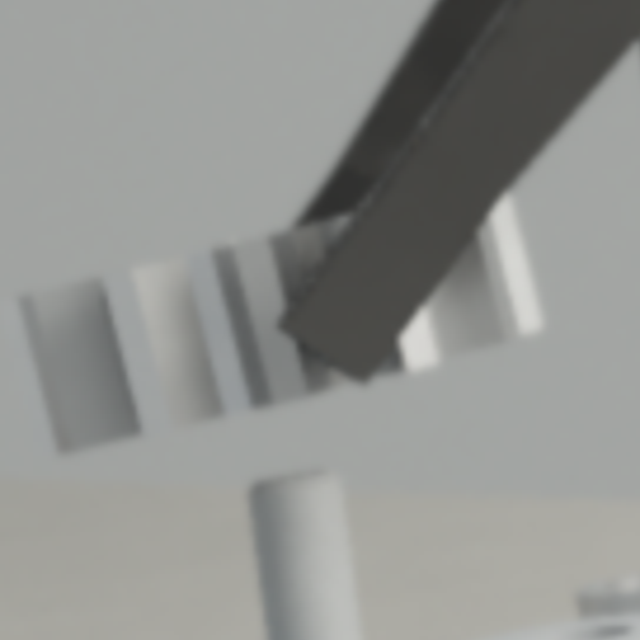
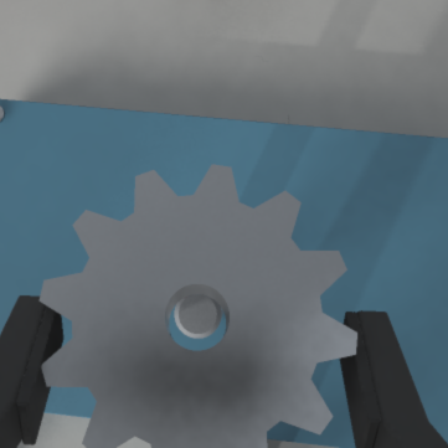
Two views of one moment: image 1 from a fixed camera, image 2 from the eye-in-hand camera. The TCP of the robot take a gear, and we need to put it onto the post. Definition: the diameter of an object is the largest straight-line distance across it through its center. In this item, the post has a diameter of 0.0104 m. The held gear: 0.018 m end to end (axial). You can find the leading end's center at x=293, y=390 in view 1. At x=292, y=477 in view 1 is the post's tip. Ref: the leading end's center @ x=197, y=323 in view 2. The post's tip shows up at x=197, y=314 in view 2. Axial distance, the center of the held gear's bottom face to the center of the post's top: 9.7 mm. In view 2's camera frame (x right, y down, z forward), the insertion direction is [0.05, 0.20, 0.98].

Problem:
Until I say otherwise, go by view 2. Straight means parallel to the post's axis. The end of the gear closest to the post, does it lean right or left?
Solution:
It leans left.

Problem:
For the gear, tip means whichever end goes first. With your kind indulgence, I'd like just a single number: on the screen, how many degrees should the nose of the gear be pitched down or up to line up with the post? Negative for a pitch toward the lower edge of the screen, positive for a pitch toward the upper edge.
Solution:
+6°

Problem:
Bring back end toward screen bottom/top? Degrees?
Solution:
Toward screen bottom, 6°

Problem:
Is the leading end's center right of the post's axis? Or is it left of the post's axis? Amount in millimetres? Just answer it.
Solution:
0 mm

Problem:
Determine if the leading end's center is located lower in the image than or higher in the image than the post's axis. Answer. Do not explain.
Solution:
lower

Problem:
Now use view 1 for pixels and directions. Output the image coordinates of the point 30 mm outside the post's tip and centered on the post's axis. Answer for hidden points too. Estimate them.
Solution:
x=258, y=215

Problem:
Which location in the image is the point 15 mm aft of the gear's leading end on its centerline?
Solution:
x=260, y=262

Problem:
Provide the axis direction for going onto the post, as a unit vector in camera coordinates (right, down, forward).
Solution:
[0.12, 0.99, 0.04]

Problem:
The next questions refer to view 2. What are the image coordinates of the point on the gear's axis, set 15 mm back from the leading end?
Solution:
x=197, y=317

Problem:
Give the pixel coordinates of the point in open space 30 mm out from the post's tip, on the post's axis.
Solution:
x=189, y=320

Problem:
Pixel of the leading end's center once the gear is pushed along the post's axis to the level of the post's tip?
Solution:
x=199, y=320

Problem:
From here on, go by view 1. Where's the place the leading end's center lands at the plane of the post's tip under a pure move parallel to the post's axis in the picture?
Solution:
x=304, y=474

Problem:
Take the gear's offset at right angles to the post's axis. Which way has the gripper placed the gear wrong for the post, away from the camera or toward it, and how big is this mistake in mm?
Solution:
Away from the camera, 1 mm.

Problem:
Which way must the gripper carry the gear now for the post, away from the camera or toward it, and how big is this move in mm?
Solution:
Toward the camera, 1 mm.
